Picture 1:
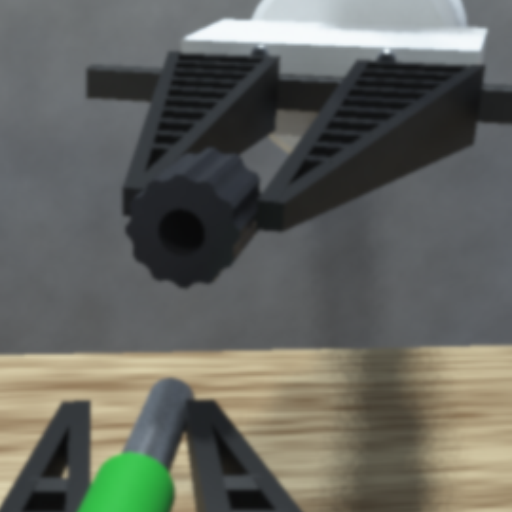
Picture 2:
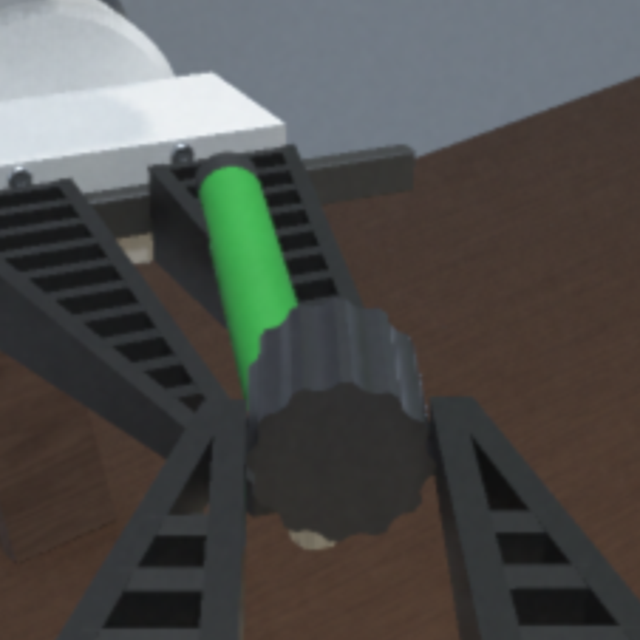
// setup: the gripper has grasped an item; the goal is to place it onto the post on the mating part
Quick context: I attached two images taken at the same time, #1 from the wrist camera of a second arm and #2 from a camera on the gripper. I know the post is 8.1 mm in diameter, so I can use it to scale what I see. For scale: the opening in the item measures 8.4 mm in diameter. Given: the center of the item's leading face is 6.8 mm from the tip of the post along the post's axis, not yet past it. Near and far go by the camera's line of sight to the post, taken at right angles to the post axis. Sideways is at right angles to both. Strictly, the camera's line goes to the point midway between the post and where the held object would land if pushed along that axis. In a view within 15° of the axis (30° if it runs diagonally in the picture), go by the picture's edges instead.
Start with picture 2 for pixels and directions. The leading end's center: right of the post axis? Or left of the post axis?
Right

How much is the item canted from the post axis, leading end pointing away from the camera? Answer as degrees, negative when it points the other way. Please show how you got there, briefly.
If it were straight, the item would be seen about 33° from end-on
It's seen about 30° from end-on
Its tail end leans 33 - 30 = 3° towards the camera, so its leading end points away from the camera
Final answer: 3

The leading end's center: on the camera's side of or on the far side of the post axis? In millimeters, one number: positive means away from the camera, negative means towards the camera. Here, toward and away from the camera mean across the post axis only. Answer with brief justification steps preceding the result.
Picture 2: leading end at (333, 374), post at (319, 528)
Picture 1: leading end at (181, 232), post at (172, 396)
Let g be the gap along the axis, d the offset away from picture 2's camera, and s the offset to the right in picture 2
s ≈ 7.2 mm
In picture 2 it looks -17.1 mm out along the axis: 0.62 g + 0.79 d - 0.02 s = -17.1
In picture 1 it looks 26.5 mm out along the axis: 0.44 g - 0.89 d - 0.07 s = 26.5
Solving: g = 6.9 mm, d = -26.9 mm
Final answer: -26.9

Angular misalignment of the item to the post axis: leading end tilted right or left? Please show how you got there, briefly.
Leading end at (333, 374)
10 mm back along its center line: (337, 417)
If it were straight, that would be at (348, 420)
The difference has a component of 10.5 px left
At about 8.83 px/mm, that's 10.5 / 8.83 = 1.2 mm
Its tail end leans asin(1.2 / 10) = 7° that way, so its leading end points right
Final answer: Right
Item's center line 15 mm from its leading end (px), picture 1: (205, 208)
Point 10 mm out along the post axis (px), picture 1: (182, 374)
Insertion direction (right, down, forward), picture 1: [-0.26, 0.36, -0.89]
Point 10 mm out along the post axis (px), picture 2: (332, 576)
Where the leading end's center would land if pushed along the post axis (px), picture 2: (324, 345)
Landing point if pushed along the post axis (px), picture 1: (174, 243)

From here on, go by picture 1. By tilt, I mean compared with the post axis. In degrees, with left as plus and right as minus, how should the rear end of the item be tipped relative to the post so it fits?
+6°

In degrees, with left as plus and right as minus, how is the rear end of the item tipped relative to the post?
-6°
